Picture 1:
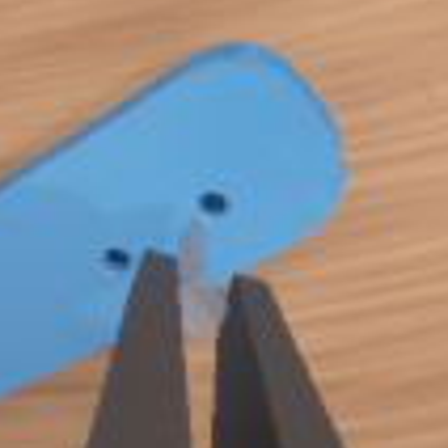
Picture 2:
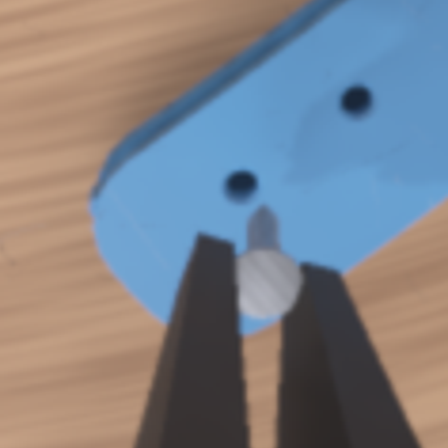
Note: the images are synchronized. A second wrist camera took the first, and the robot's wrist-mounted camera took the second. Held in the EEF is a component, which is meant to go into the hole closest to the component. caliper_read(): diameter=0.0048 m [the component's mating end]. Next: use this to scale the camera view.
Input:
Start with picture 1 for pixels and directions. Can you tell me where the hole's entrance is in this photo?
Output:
[212, 207]
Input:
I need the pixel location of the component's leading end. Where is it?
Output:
[194, 217]
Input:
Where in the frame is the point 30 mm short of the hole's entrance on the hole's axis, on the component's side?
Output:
[192, 288]
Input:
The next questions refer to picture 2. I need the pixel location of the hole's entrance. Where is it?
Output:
[242, 186]
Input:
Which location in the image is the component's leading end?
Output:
[263, 205]
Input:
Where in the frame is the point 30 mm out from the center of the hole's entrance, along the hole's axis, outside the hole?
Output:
[264, 267]
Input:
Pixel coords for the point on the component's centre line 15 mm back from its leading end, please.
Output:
[263, 242]
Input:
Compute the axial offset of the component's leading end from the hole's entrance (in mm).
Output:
6.3 mm
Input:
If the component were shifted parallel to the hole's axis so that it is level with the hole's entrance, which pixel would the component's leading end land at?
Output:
[258, 190]
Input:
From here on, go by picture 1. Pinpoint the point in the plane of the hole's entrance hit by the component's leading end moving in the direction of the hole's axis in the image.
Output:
[198, 202]
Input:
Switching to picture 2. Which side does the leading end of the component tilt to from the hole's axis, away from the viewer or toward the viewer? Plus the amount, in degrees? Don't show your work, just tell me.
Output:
Away, 3.9°
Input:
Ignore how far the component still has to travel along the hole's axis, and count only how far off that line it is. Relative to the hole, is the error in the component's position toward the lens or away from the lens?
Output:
Away from the lens
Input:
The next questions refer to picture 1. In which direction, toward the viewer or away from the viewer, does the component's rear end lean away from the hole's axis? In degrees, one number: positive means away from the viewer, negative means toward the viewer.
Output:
0.9
